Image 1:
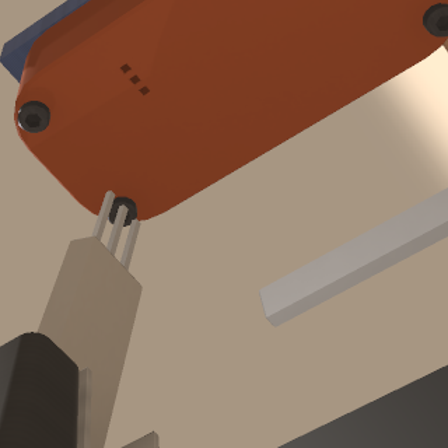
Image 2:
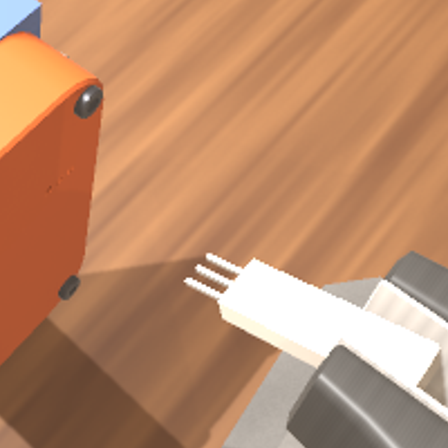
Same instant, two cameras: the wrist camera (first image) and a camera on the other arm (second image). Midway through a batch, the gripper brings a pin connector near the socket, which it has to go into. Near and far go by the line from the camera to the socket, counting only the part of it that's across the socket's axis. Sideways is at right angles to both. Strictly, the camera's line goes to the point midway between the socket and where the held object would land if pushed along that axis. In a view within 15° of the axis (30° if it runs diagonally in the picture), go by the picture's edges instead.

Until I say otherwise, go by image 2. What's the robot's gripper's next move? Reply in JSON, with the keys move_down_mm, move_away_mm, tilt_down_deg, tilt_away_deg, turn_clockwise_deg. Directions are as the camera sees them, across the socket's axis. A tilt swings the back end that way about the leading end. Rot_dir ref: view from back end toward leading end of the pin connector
{"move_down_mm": 1.9, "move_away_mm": 1.5, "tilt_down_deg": 10, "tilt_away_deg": 19, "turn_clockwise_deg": 0}
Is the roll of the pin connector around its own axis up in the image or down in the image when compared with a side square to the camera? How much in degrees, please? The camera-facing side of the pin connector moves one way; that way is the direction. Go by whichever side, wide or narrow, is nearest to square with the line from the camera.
up, 31 degrees
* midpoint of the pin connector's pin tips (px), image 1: (123, 207)
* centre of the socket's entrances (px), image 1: (135, 80)
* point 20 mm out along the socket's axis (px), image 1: (142, 174)
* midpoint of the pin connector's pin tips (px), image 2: (197, 268)
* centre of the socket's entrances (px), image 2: (59, 180)
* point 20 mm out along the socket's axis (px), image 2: (164, 260)
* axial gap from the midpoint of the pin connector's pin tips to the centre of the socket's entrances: 25 mm
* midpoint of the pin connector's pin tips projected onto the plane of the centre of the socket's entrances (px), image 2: (64, 168)
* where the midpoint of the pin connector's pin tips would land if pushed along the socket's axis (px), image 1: (120, 82)
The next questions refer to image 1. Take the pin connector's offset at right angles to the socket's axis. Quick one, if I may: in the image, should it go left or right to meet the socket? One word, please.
right
